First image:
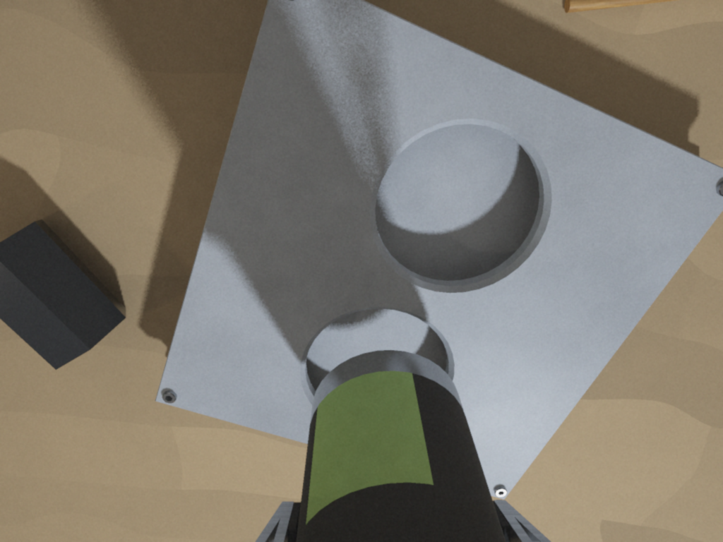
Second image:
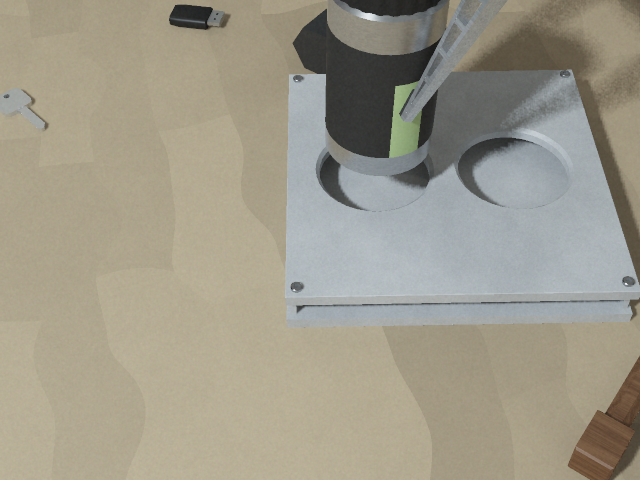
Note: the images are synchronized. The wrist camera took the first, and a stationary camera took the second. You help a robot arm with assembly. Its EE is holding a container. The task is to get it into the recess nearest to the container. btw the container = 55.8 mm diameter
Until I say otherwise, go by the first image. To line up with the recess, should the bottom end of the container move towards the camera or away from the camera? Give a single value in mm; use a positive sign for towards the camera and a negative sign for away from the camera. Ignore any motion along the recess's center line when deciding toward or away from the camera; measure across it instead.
0
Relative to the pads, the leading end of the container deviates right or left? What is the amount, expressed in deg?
0°
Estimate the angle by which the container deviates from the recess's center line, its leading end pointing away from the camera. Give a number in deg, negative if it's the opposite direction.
+1
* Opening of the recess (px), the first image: (377, 374)
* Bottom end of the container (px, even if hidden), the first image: (385, 408)
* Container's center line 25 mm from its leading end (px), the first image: (390, 459)
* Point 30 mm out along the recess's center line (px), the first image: (381, 426)
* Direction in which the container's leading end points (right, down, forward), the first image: [-0.02, -0.40, 0.92]
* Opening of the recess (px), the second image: (374, 168)
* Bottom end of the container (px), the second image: (377, 142)
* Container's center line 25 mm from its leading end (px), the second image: (380, 105)
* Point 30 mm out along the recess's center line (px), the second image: (376, 127)
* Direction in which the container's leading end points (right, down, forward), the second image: [-0.01, 0.67, 0.74]
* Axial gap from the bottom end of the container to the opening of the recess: 21 mm
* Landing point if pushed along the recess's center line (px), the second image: (376, 170)
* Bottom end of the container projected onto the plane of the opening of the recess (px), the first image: (382, 374)
